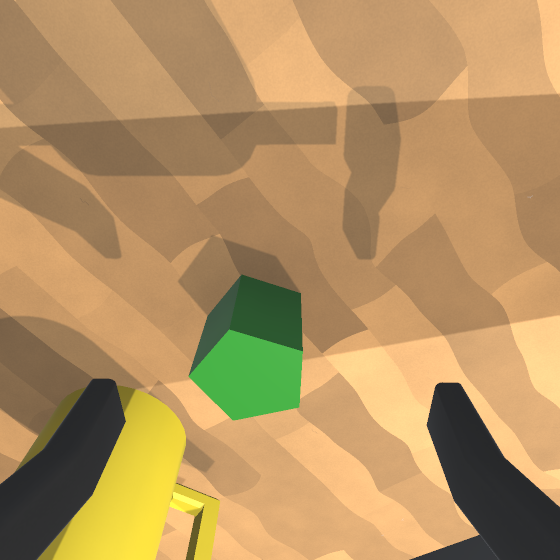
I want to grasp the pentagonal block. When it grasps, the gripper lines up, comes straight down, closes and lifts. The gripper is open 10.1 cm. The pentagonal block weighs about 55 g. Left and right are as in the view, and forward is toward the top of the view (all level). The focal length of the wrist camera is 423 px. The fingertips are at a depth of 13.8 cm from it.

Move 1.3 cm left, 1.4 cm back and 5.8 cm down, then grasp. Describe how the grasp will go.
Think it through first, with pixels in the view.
Open fingertips: [143, 333] and [361, 334]
Their height above the table: 1.0 cm
Way in: clear.
The fingers overlap it by 3.3 cm from their tips.
Width at the pads: 4.4 cm
Once gripped, the pads press on it head-on.
Weight: about 55 g
Center of mass: [254, 345], 0.3 cm horizontally from the middle of where it's gripped
The pads can hold that.
Answer: It's held firmly, and lifts cleanly.
